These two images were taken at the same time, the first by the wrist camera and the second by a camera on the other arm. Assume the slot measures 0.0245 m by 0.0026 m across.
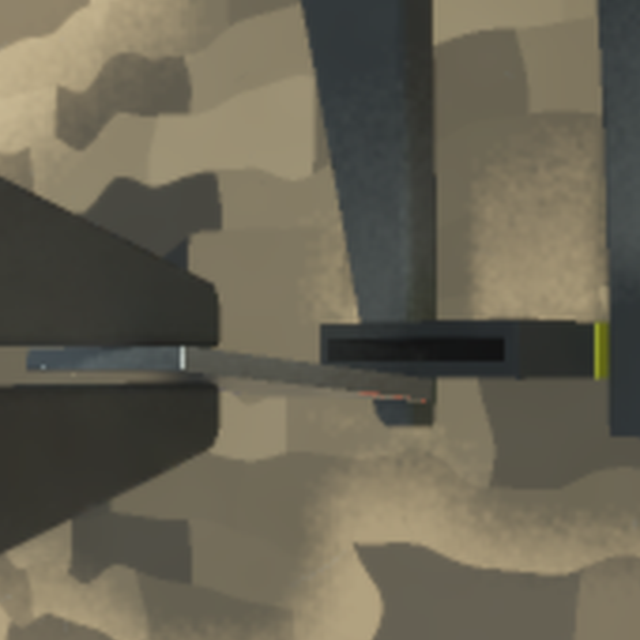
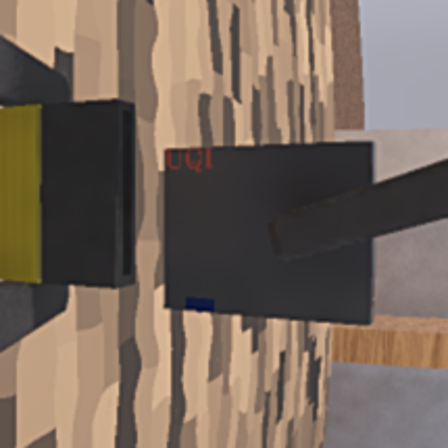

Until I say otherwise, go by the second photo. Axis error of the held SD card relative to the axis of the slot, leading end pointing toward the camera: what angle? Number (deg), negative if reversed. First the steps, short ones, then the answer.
Leading end at (166, 228)
10 mm back along its center line: (226, 230)
If it were straight, that would be at (228, 230)
The difference has a component of 2.3 px toward the camera
At about 2.44 px/mm, that's 2.3 / 2.44 = 0.9 mm
Its back end leans asin(0.9 / 10) = 5° that way, so its leading end points away from the camera
Final answer: -5

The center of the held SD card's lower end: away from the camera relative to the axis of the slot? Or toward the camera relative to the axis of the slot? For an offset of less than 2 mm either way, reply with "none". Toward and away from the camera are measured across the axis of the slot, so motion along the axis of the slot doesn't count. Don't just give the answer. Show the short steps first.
The second photo: leading end at (166, 228), slot at (127, 193)
The first photo: leading end at (345, 388), slot at (411, 349)
Let g be the gap along the axis, d the offset away from the second photo's camera, and s the offset downward in the second photo
s ≈ 5.2 mm
In the second photo it looks 5.9 mm out along the axis: 0.88 g + 0.48 d - 0.01 s = 5.9
In the first photo it looks 4.2 mm across the axis (down is positive): 1.0 d - 0.01 s = 4.2
Solving: g = 4.4 mm, d = 4.3 mm
Final answer: away

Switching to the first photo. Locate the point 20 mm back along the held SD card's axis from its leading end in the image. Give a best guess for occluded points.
(200, 371)

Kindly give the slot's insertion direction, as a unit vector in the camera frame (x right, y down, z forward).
[0.77, 0.00, 0.64]

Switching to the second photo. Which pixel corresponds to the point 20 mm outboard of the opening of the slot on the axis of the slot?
(256, 193)

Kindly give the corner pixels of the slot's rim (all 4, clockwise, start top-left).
(123, 110), (131, 112), (131, 275), (123, 276)

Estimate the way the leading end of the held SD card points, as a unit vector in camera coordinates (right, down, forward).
[-0.77, 0.00, 0.64]

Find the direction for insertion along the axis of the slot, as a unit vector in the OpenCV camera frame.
[-0.83, 0.00, 0.56]

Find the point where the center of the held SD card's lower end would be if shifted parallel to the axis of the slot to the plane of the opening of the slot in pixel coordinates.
(140, 228)

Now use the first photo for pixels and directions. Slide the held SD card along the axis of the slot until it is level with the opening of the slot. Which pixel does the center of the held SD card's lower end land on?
(374, 388)
